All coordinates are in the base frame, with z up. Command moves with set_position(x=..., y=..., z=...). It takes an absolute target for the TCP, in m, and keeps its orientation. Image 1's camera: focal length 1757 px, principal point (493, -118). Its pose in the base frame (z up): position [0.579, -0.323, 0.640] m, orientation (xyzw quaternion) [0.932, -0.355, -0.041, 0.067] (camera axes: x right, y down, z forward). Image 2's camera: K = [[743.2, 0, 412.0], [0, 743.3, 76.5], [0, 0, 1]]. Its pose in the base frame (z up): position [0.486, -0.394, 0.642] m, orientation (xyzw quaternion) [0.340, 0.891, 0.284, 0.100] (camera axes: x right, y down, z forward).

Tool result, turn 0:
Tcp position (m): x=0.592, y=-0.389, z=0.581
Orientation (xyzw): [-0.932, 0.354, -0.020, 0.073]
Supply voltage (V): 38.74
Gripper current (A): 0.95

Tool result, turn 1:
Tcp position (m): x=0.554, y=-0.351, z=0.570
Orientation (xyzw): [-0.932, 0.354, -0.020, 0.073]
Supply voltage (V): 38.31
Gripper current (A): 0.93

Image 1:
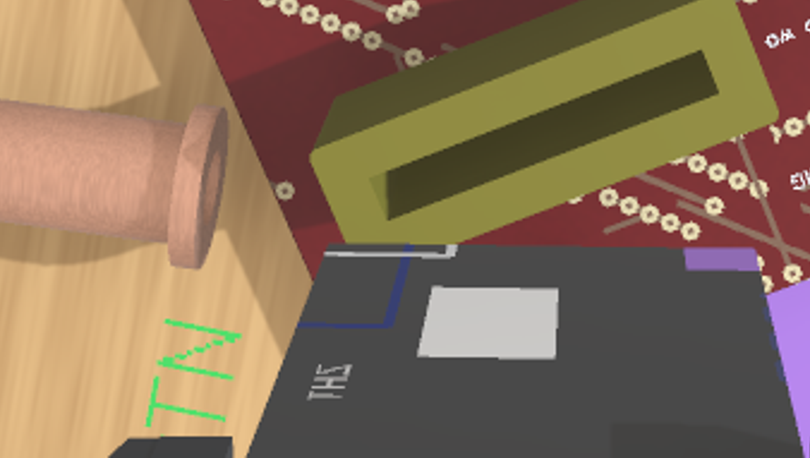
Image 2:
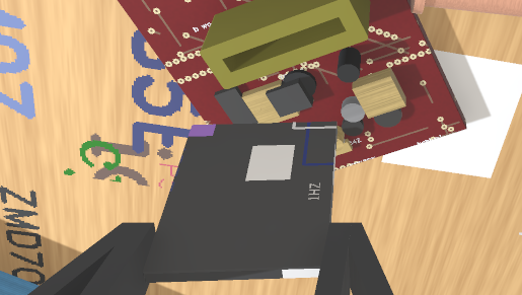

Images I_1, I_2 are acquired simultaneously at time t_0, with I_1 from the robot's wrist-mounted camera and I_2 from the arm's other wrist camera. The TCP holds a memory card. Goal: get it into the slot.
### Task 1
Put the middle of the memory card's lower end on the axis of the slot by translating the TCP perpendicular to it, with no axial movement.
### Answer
set_position(x=0.554, y=-0.351, z=0.570)
